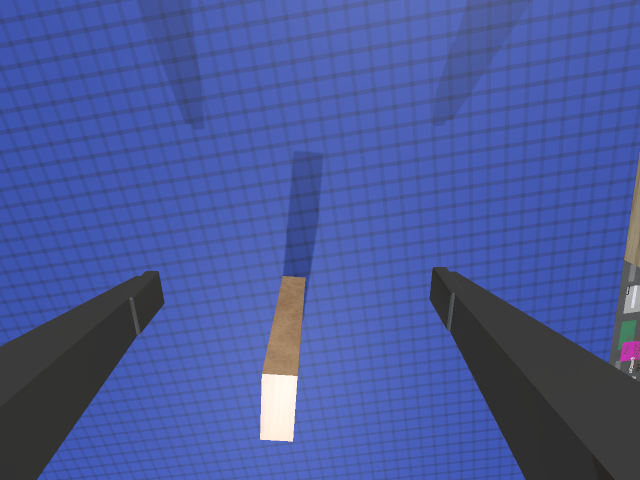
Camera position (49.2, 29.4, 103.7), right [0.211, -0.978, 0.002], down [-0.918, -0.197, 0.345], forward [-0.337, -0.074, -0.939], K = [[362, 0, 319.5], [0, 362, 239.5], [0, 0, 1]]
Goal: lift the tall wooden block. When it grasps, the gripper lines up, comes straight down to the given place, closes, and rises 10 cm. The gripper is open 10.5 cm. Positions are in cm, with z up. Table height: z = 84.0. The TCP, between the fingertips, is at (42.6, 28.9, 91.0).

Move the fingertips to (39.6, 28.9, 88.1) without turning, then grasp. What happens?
It's held firmly, and lifts cleanly.
